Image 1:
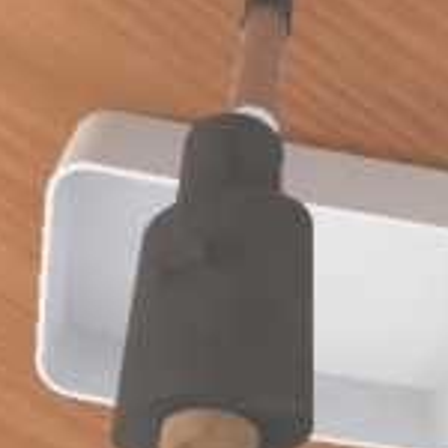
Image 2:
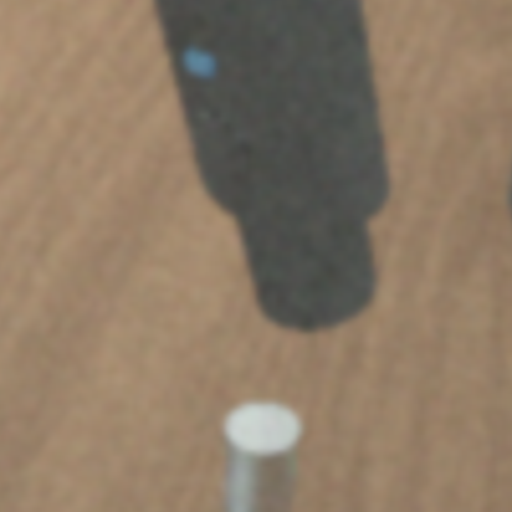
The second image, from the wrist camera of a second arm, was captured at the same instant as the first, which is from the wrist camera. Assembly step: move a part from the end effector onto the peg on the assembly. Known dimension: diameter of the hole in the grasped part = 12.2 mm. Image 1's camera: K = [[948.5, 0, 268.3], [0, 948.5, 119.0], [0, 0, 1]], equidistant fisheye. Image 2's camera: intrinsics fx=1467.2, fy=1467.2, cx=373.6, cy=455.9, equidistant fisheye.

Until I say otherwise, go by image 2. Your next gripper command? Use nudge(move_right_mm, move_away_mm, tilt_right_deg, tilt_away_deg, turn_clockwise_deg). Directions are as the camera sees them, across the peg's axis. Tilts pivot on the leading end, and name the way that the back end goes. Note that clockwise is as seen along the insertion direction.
nudge(-6.7, -5.1, 13, 8, 0)
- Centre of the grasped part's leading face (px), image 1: (233, 149)
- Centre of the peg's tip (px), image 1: (250, 131)
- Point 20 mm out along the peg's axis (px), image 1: (243, 175)
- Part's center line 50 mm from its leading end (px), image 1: (215, 366)
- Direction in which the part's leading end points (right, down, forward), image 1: [0.03, -0.65, 0.76]
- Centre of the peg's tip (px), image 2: (263, 427)
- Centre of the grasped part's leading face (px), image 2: (316, 289)
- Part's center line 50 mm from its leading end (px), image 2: (259, 19)
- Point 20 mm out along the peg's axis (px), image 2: (269, 330)
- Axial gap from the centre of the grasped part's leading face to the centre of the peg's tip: 25 mm
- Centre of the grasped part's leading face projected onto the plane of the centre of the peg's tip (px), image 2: (305, 409)
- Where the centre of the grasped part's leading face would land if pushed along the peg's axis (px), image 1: (243, 96)
